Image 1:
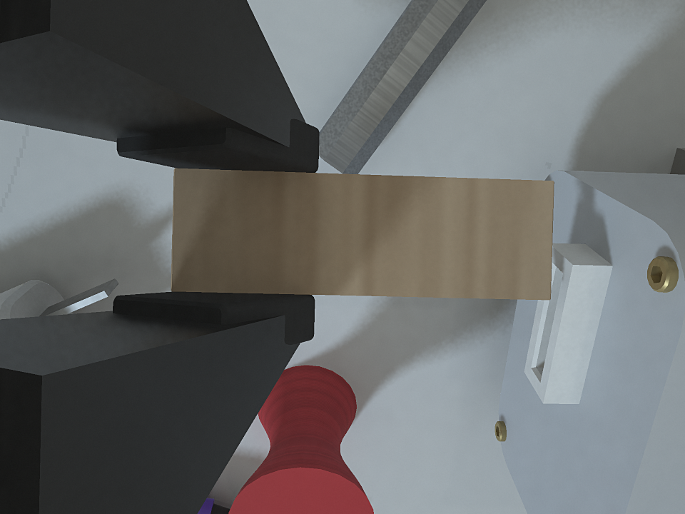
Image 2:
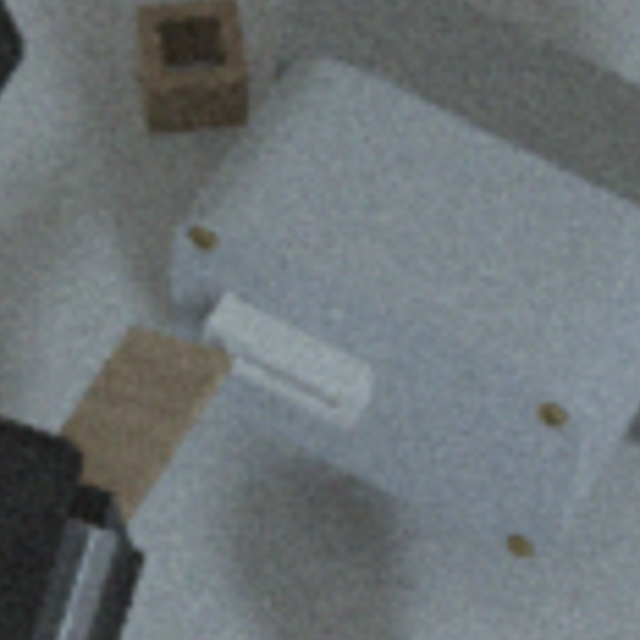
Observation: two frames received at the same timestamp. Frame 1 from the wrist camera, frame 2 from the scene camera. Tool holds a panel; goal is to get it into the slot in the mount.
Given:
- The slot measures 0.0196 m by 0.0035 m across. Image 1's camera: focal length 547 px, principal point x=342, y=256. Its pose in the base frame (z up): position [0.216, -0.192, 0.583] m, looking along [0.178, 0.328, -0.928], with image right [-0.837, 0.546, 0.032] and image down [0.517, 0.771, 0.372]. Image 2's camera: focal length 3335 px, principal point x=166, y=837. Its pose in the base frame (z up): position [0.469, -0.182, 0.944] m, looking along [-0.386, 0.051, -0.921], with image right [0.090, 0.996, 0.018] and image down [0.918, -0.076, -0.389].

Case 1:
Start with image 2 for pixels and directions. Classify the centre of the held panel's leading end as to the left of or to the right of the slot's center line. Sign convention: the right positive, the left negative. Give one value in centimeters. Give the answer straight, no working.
-1.48
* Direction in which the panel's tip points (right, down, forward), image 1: [1.00, 0.03, 0.05]

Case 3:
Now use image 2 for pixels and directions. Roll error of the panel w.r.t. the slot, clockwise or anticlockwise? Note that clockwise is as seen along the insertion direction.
Anticlockwise

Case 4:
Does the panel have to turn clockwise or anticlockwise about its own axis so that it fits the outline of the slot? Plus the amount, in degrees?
Clockwise, 21°
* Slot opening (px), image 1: x=546, y=323
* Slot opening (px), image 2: x=277, y=377
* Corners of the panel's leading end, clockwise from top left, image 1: x=547, y=182, x=554, y=180, x=551, y=300, x=544, y=298
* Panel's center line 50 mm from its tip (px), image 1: x=233, y=231
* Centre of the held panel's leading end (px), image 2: x=183, y=343
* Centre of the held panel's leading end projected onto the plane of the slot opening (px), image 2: x=191, y=331
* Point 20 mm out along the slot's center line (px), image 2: x=212, y=476
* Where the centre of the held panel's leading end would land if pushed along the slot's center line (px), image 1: x=564, y=241
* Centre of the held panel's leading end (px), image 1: x=549, y=240
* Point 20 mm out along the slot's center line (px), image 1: x=429, y=321
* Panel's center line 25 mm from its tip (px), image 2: x=100, y=466
